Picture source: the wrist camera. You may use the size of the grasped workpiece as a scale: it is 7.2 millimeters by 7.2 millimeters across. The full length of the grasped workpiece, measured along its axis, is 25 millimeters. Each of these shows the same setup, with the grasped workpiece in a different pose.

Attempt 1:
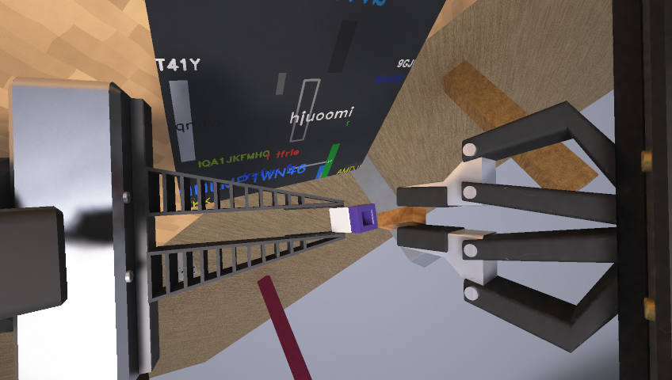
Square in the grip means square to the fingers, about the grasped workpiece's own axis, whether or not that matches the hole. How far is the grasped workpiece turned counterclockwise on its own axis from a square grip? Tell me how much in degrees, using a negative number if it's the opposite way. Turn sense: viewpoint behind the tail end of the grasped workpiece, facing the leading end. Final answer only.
-14
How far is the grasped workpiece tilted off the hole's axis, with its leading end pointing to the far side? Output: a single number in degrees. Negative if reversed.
13
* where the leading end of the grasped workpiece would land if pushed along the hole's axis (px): [366, 221]

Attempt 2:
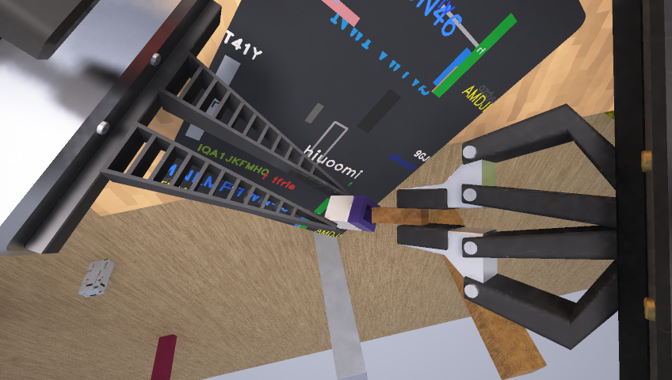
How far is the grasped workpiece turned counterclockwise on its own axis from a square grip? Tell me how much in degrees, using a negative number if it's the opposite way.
0
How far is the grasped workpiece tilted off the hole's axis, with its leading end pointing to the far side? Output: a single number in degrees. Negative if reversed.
0
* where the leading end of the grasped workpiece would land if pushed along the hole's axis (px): [372, 214]

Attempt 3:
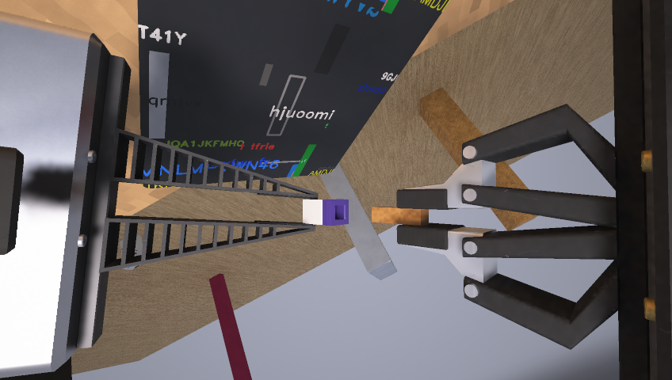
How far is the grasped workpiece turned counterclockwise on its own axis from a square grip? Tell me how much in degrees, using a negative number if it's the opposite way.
0
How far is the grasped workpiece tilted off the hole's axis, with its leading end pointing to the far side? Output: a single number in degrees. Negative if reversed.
0
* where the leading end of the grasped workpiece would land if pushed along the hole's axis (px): [340, 212]

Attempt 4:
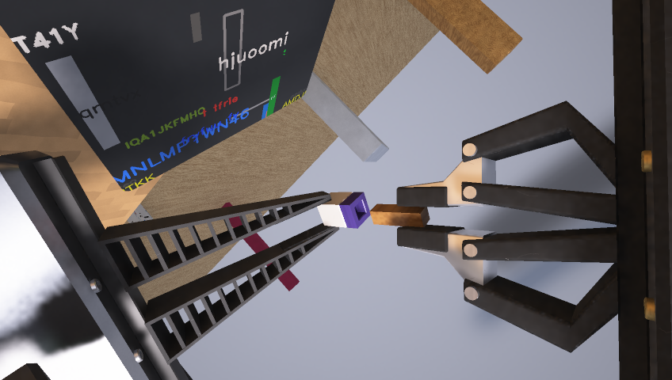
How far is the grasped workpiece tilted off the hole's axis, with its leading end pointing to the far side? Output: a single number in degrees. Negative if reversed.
0
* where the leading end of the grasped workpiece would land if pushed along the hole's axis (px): [357, 213]

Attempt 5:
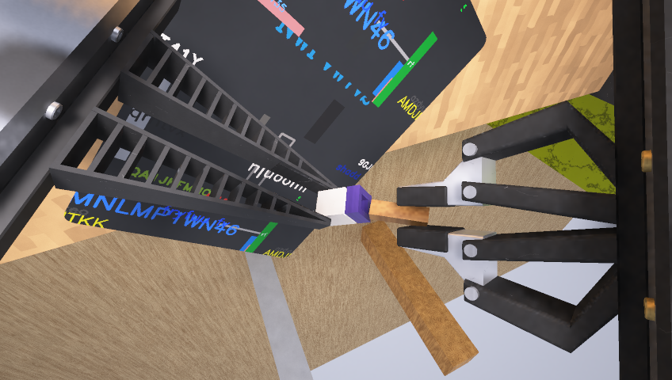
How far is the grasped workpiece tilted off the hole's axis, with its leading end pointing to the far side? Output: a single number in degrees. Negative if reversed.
-15
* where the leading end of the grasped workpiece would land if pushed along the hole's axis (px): [364, 210]

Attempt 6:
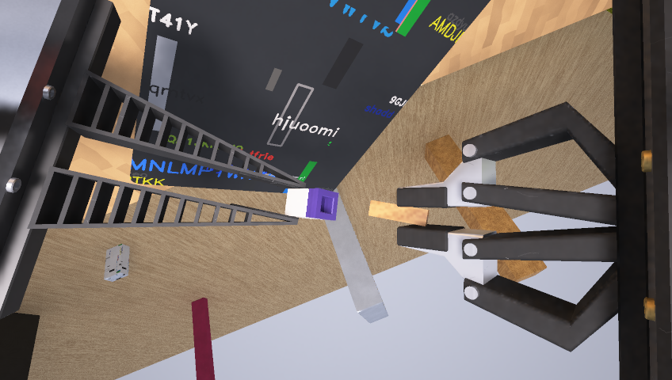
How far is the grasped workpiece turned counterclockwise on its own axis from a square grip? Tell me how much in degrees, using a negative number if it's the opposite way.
-4
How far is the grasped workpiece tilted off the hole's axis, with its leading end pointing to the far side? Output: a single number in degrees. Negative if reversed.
-21
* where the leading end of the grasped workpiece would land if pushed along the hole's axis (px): [345, 206]

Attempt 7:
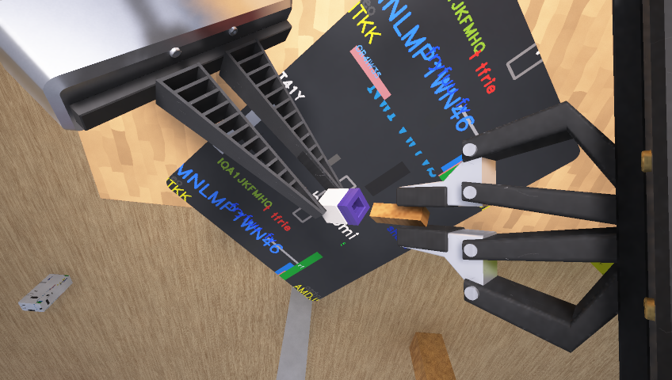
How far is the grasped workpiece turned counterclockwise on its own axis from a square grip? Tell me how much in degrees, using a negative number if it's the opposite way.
-30
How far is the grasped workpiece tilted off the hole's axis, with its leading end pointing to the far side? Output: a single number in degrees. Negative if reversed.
-3
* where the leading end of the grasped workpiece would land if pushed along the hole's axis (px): [355, 211]

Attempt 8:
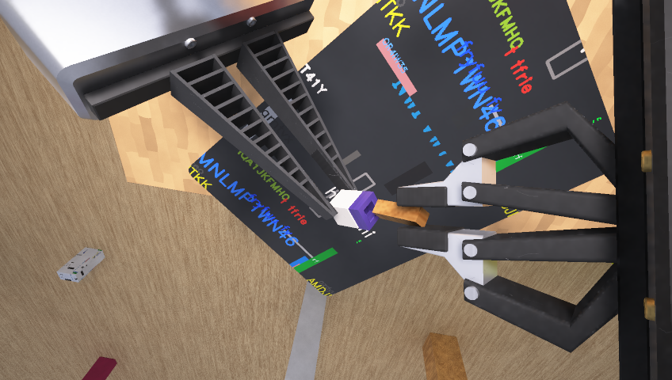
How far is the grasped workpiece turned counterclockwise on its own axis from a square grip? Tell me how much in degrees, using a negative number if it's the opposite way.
-28
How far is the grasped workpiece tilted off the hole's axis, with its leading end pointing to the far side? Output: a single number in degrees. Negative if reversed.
4
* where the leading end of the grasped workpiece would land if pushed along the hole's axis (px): [374, 208]
